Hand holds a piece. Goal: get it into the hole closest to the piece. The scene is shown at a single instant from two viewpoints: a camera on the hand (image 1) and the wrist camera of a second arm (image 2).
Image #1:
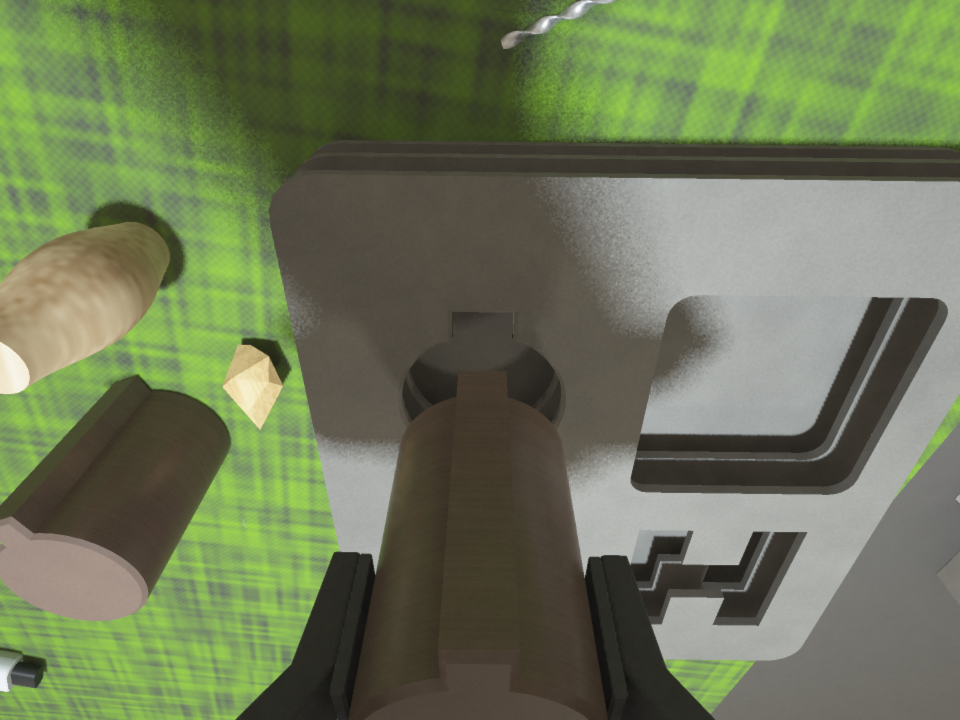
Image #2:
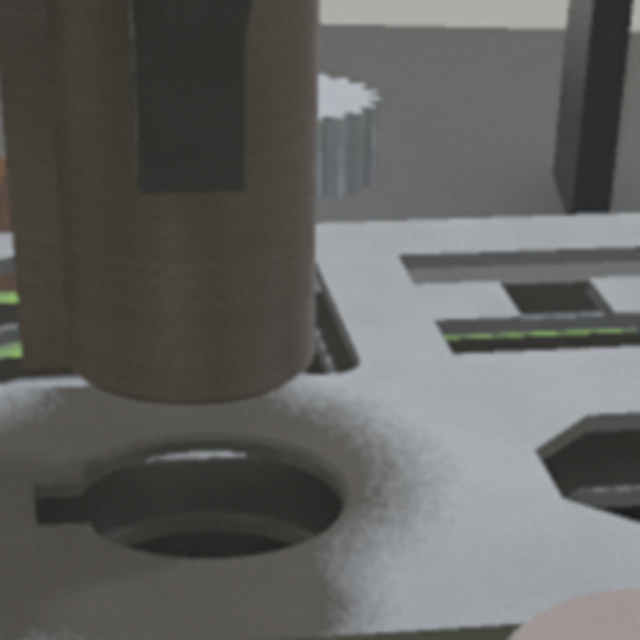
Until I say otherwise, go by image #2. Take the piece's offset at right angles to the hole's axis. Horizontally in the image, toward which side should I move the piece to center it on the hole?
The right.

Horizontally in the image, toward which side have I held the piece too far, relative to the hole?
The left.

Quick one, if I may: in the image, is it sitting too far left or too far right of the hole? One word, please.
left
